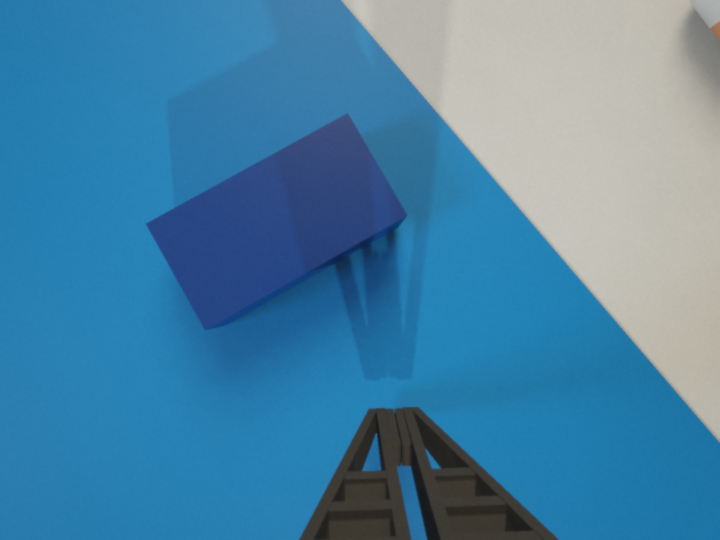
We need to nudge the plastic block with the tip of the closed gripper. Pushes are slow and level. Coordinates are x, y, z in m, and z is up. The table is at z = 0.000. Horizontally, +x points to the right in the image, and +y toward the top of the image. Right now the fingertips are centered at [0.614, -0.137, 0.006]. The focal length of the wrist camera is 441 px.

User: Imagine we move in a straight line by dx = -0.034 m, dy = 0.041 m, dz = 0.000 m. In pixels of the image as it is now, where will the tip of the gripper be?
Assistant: [244, 234]

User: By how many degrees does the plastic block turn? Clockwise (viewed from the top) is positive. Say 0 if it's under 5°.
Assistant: 39
